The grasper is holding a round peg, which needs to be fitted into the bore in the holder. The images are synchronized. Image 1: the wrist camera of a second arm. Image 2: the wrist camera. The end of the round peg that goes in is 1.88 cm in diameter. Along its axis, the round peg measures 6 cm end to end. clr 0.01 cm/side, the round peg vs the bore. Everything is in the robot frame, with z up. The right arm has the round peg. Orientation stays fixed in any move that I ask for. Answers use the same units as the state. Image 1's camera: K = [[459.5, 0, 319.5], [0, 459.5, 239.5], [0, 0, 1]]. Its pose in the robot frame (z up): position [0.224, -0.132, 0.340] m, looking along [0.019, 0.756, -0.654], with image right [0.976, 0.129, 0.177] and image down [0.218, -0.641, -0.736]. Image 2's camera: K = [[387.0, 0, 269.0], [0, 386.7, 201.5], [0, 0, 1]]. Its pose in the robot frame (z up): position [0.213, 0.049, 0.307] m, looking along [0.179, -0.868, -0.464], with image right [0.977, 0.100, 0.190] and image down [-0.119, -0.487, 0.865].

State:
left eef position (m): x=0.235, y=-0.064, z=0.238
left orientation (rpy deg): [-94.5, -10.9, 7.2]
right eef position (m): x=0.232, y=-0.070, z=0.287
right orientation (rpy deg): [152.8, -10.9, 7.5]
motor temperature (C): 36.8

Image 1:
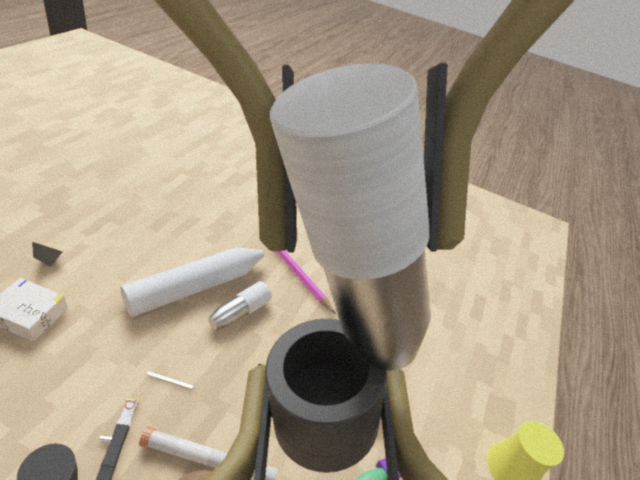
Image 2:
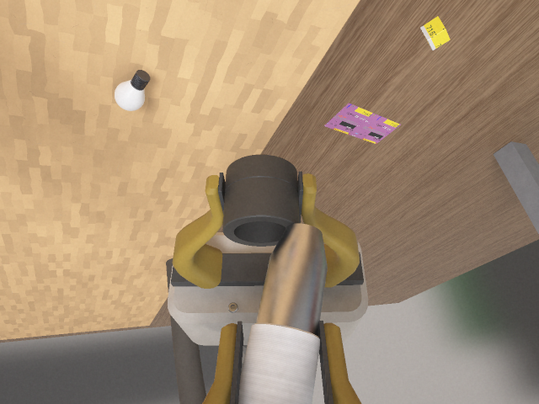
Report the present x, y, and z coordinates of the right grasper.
x=0.232, y=-0.070, z=0.287
